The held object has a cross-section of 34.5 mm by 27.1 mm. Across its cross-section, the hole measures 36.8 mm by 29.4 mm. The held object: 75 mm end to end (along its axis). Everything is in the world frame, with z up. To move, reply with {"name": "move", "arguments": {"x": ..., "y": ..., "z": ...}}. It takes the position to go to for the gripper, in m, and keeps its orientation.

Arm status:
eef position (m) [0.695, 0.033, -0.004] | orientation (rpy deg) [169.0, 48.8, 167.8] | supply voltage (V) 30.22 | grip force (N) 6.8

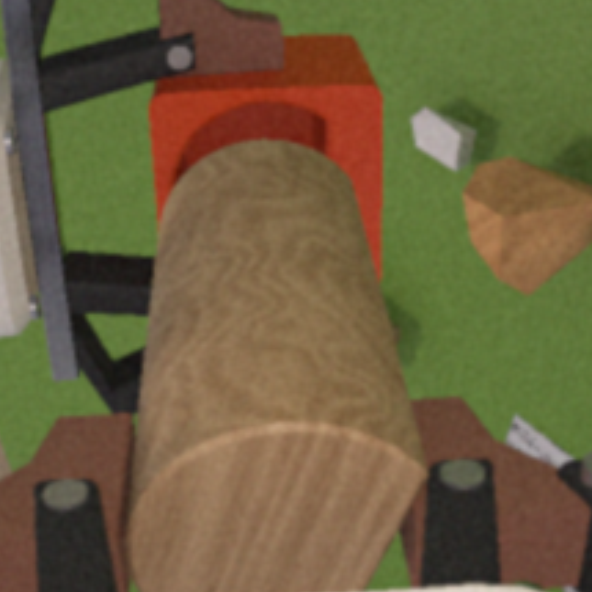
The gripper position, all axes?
[0.695, 0.033, -0.004]

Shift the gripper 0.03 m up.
{"name": "move", "arguments": {"x": 0.695, "y": 0.033, "z": 0.026}}
